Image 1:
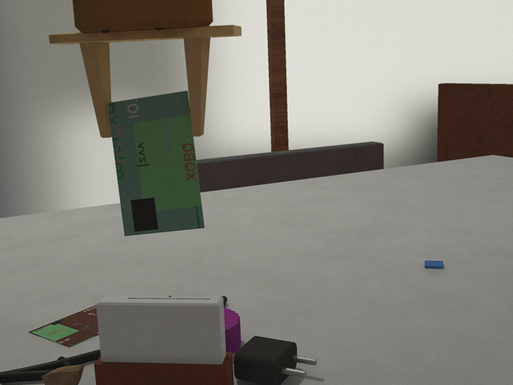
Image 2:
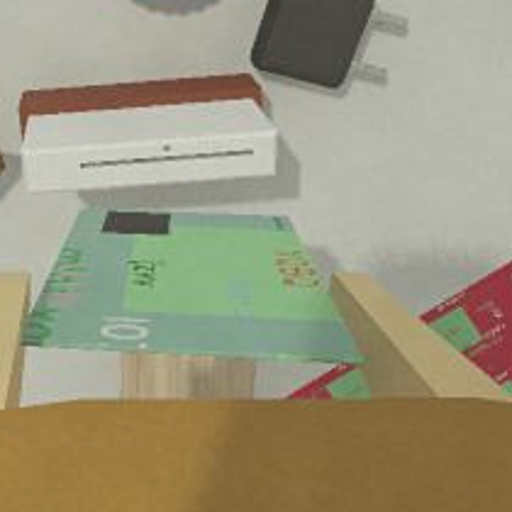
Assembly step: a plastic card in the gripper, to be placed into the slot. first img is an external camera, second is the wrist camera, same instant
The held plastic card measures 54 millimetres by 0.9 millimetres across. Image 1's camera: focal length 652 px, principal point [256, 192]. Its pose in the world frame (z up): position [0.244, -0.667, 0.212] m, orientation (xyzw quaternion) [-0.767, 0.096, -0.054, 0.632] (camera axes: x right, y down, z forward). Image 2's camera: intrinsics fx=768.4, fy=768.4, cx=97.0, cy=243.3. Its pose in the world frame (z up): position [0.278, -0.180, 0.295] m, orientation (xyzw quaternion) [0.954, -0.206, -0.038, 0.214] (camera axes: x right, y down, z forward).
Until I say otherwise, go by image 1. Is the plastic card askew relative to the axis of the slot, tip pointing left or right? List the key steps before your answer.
Tip at [164, 232]
50 mm back along its center line: [154, 153]
If it were straight, that would be at [158, 153]
The difference has a component of 4.6 px left
At about 1.62 px/mm, that's 4.6 / 1.62 = 2.8 mm
Its rear end leans asin(2.8 / 50) = 3° that way, so its tip points right
So: Right
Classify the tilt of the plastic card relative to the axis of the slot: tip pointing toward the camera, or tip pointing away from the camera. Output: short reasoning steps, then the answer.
If it were straight, the plastic card would be seen about 76° from end-on
It's seen about 86° from end-on
Its rear end leans 86 - 76 = 10° away from the camera, so its tip points toward the camera
So: Toward
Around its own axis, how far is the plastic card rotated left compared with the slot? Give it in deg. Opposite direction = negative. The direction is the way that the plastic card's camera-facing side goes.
+5
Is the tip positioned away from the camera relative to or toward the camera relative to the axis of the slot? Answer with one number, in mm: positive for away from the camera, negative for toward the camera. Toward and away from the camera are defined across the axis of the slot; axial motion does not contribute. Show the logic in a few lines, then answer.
Image 1: tip at [164, 232], slot at [168, 298]
Image 2: tip at [183, 213], slot at [167, 158]
Let g be the gap along the axis, d the offset away from image 1's camera, and s the offset to the right in image 1
s ≈ -0.1 mm
In image 1 it looks 41.7 mm out along the axis: 0.94 g + 0.34 d = 41.7
In image 2 it looks 14.9 mm out along the axis: 0.34 g - 0.94 d - 0.04 s = 14.9
Solving: g = 44.3 mm, d = 0.2 mm
So: +0.2
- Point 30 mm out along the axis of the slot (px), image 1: [165, 254]
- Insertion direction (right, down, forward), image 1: [0.04, 0.98, 0.19]
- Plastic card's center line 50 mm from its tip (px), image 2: [185, 276]
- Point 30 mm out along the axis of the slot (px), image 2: [177, 193]
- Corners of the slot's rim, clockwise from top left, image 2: [83, 163], [251, 149], [251, 154], [83, 167]
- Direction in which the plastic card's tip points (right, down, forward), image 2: [0.10, -0.29, 0.95]
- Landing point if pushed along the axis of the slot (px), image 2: [166, 158]
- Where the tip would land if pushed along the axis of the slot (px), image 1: [168, 298]
